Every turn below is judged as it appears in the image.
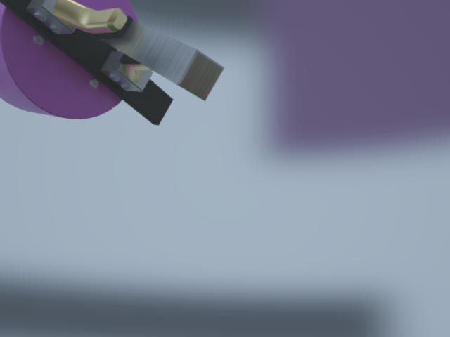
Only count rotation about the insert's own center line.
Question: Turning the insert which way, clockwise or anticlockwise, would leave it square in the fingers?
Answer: clockwise

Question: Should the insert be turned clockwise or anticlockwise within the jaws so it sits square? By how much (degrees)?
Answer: 11° clockwise
